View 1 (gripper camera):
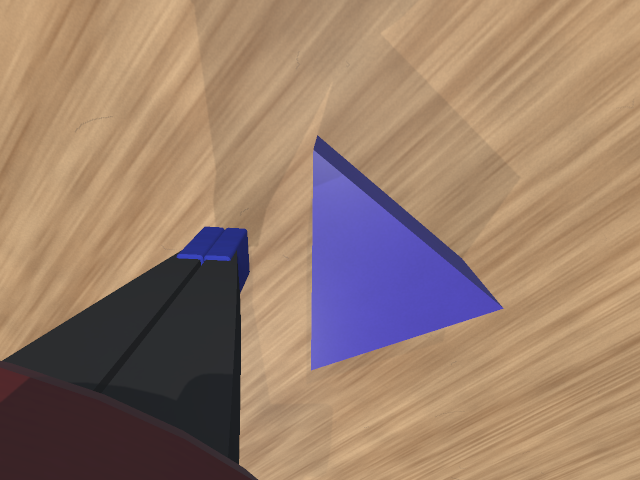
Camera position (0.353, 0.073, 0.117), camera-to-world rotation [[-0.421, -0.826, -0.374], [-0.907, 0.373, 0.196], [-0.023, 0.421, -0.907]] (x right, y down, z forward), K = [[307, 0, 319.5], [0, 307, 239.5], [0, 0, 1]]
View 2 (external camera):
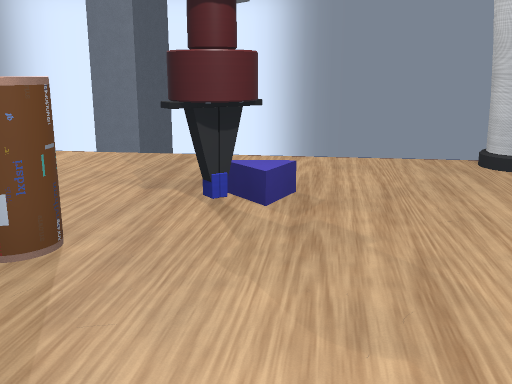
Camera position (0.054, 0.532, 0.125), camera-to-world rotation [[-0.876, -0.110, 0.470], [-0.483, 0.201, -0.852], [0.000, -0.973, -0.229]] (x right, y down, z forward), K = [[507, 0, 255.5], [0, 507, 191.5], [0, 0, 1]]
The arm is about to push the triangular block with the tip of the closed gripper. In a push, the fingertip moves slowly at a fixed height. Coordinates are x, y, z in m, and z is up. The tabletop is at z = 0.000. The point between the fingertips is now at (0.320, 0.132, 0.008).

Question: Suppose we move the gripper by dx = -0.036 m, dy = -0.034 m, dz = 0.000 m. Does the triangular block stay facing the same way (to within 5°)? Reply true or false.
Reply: false

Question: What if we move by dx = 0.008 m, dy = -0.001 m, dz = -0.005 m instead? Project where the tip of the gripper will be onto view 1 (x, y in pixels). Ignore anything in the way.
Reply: (222, 228)

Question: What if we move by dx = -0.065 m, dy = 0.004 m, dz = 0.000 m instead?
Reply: (291, 363)
